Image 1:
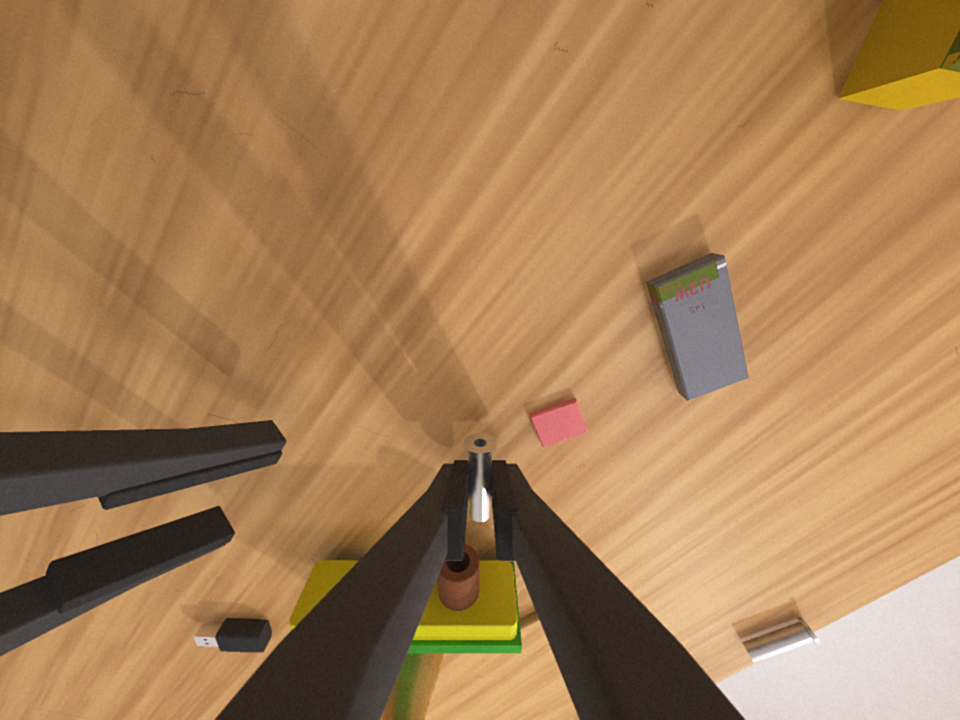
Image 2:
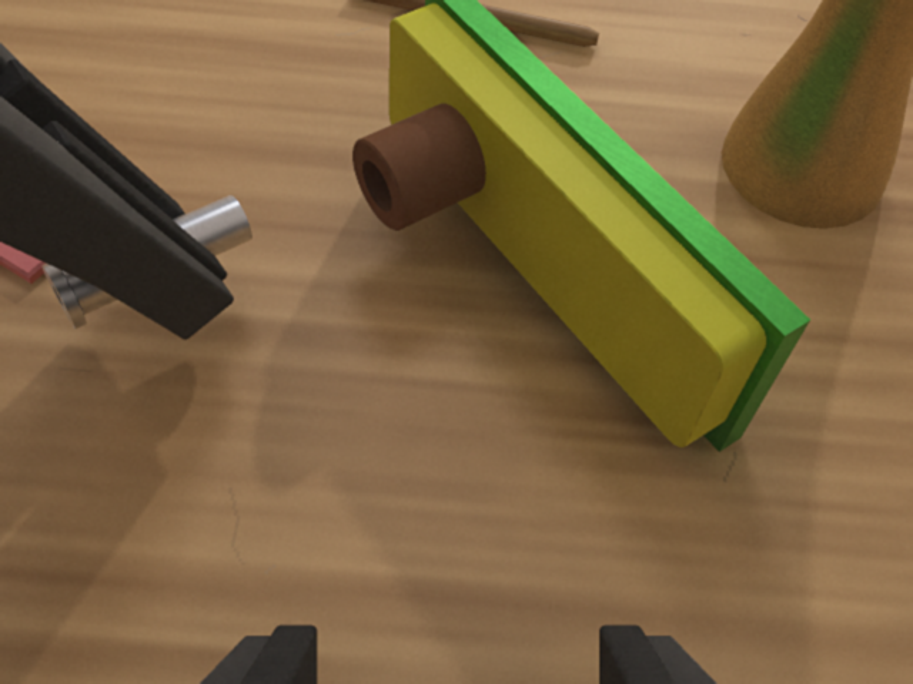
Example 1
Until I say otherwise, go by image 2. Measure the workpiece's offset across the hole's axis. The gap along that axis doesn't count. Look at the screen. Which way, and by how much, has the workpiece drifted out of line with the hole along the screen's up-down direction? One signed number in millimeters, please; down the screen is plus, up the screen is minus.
-4.8 mm
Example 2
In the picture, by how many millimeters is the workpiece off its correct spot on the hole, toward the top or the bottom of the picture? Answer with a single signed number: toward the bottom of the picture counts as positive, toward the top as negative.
-4.8 mm
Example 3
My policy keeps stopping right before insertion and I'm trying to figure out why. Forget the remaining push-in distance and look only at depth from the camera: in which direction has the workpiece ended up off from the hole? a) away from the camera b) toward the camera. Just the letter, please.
a
